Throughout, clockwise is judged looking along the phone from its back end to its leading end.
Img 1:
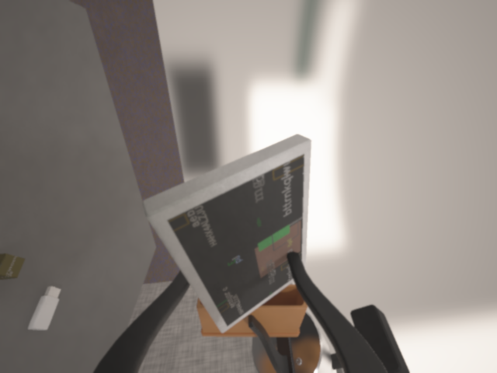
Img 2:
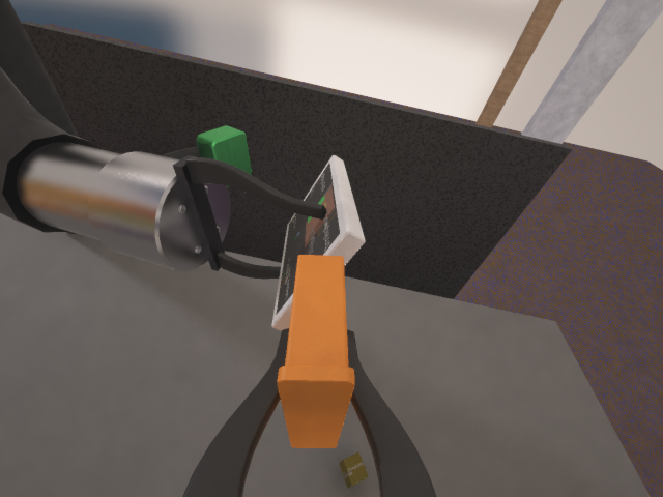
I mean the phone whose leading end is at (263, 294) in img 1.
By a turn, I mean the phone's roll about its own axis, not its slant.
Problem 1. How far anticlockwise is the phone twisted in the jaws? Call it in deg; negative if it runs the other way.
+31.0
